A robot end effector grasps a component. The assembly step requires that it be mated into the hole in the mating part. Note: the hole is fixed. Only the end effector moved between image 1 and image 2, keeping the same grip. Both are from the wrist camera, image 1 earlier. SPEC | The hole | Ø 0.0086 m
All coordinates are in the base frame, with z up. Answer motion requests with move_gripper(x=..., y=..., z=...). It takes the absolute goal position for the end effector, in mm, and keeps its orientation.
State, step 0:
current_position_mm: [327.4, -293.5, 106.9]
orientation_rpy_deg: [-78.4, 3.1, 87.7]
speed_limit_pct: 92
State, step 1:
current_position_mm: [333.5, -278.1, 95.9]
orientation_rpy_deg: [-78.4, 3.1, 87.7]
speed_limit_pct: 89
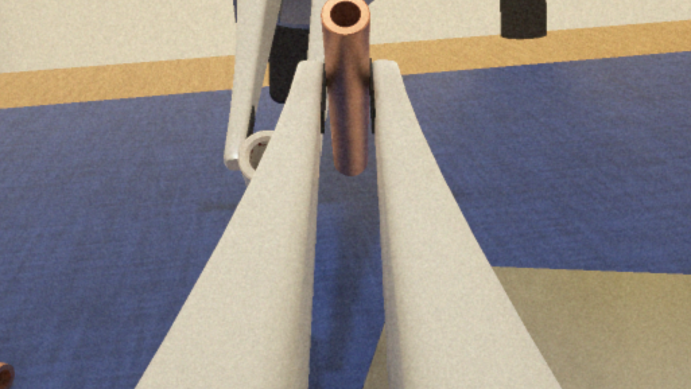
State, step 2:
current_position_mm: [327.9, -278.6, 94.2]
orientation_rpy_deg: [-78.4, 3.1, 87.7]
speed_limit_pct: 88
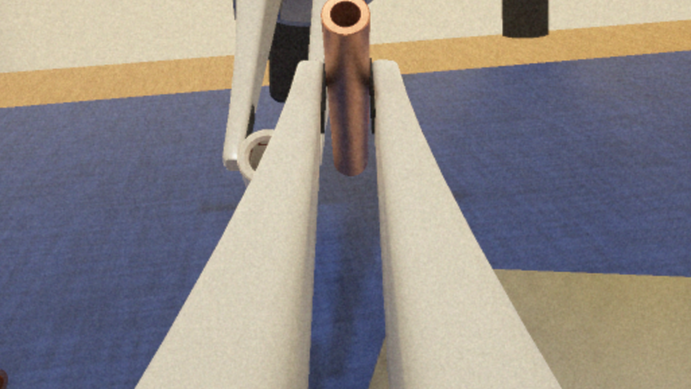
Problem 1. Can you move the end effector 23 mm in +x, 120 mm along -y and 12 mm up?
move_gripper(x=350.9, y=-398.6, z=106.2)
